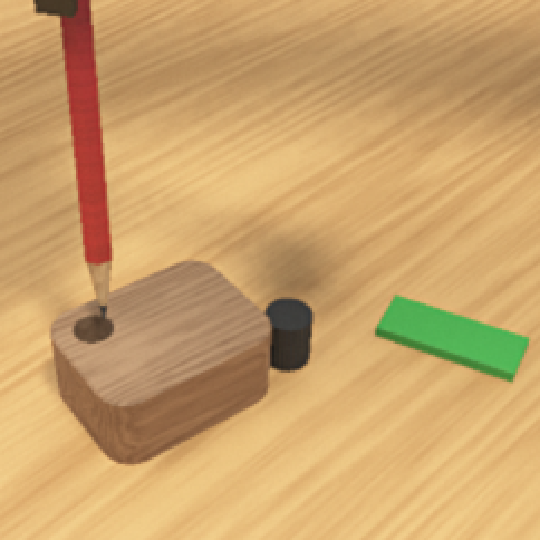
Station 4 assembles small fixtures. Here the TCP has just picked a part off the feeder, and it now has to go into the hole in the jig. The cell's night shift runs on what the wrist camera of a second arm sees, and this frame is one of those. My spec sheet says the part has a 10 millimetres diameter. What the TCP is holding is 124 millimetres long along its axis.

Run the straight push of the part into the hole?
Not yet. Tilt the part's top 9 degrees toward the camera, pivoting on its leading end. Move the part 3.9 mm left and 3.0 mm toward the camera. Then push it straight in.
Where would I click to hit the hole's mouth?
(93, 328)
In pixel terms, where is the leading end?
(104, 317)
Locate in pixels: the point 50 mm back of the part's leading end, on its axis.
(91, 179)
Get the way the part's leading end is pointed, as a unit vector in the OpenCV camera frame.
[0.03, 0.85, 0.53]
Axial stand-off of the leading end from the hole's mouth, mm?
1.2 mm
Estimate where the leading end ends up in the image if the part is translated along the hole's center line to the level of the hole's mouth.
(104, 320)
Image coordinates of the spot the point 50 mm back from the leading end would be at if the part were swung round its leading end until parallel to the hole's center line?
(91, 193)
